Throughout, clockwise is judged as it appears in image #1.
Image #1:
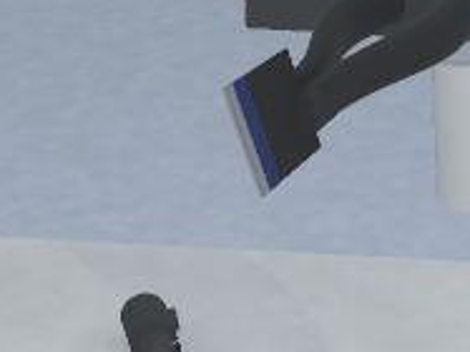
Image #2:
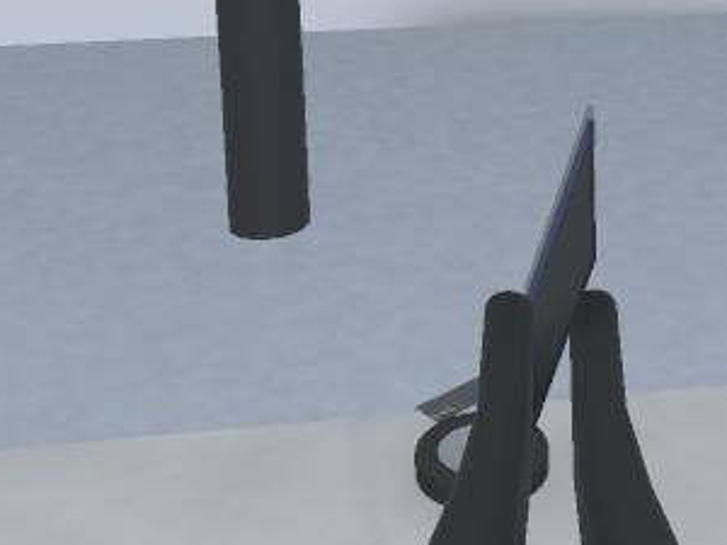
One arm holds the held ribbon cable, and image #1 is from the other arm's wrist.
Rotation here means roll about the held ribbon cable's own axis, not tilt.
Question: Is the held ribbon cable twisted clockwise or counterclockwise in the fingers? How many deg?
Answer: counterclockwise, 18°
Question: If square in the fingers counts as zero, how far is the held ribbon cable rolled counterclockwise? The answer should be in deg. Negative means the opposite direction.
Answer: 18
